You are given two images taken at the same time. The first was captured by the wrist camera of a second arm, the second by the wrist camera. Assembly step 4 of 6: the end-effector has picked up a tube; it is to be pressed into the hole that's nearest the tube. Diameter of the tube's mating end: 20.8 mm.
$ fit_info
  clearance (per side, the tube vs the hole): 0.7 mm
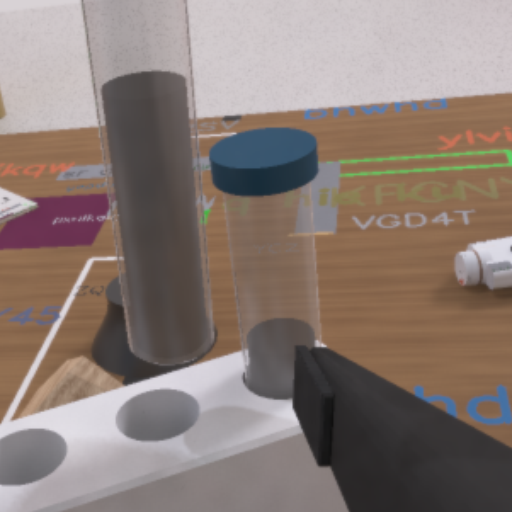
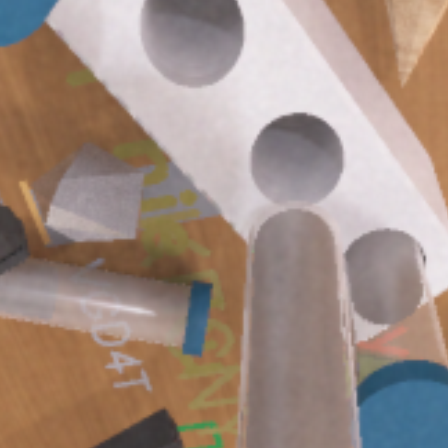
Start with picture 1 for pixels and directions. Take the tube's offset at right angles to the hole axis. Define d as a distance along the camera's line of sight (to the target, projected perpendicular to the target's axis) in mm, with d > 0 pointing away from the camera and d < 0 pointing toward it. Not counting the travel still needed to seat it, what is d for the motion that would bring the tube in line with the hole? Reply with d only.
4.3
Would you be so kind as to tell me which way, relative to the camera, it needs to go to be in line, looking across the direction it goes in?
Away from the camera
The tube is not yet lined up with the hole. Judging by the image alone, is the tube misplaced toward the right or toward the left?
Toward the right
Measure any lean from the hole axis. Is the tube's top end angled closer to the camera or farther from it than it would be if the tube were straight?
It's angled closer to the camera.
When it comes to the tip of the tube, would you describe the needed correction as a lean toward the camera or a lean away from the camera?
Toward
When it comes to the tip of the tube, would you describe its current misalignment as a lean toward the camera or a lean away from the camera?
Away
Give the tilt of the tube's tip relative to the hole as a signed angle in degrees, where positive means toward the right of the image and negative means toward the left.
-3°
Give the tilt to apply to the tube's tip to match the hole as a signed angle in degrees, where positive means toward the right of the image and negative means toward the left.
+3°
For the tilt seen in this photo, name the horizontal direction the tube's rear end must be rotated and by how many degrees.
Left, 3°
